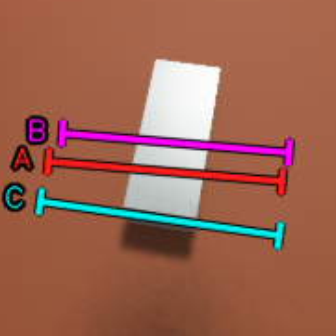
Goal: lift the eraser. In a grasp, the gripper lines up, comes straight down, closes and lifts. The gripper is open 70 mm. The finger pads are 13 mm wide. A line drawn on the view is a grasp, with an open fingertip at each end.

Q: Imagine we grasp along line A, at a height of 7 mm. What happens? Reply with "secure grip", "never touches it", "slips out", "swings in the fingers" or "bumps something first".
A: secure grip
